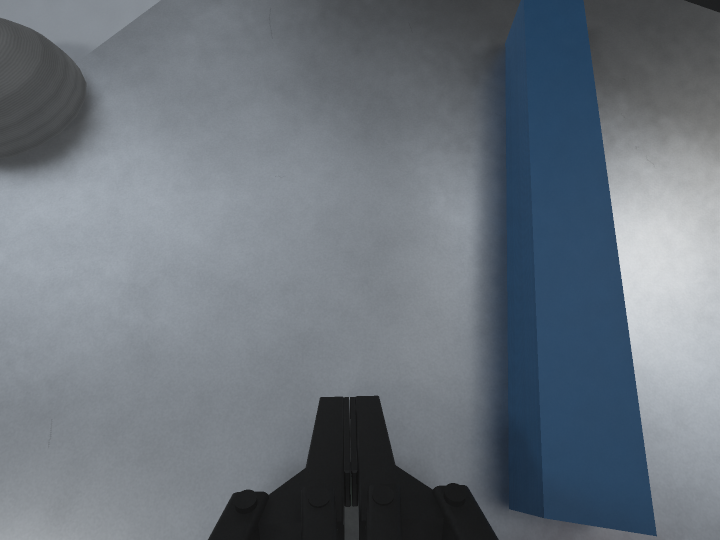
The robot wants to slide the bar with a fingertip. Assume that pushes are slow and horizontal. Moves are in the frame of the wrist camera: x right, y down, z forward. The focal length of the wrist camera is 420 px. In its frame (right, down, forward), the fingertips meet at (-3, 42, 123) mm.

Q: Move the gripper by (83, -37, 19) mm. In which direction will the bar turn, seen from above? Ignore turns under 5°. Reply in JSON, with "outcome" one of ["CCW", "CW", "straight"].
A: {"outcome": "CCW"}

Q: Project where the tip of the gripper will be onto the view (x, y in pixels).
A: (595, 283)
